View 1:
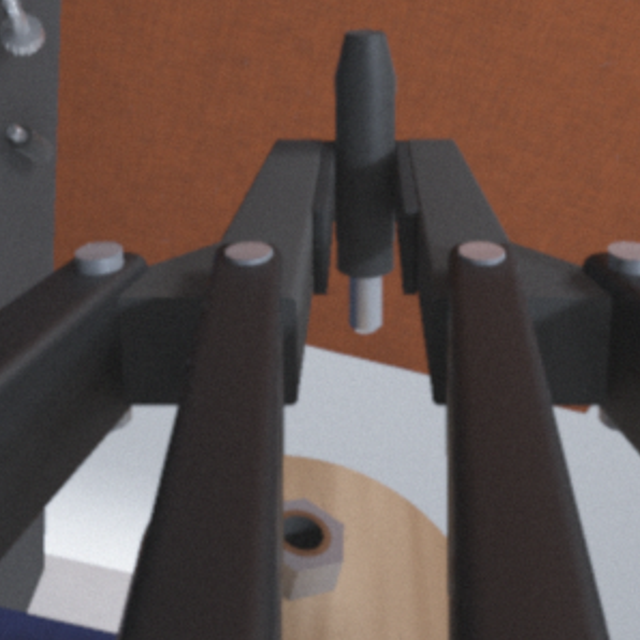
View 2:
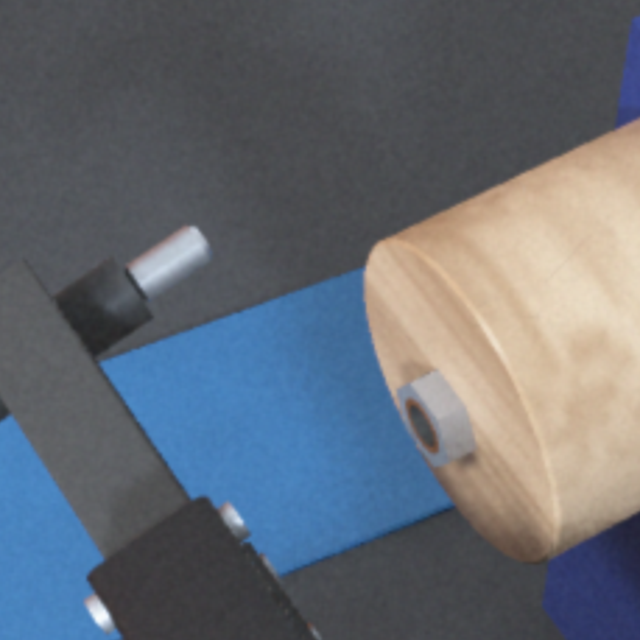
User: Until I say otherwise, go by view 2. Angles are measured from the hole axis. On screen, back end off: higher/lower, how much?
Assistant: Lower, 8°
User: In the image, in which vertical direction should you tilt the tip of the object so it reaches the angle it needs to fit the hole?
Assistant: Down
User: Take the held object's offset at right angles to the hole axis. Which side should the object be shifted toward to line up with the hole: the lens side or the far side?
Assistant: the lens side
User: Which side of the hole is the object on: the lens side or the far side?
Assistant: the far side
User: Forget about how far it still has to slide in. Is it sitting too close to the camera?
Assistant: No
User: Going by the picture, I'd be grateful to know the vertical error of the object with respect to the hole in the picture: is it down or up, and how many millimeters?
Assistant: Up, 33 mm
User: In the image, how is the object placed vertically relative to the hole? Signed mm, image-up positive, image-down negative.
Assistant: +33 mm
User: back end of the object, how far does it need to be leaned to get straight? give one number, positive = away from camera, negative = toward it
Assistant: -12°
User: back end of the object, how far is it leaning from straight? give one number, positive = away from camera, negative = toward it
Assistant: +12°
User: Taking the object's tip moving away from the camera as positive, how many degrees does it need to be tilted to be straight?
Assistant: 12°
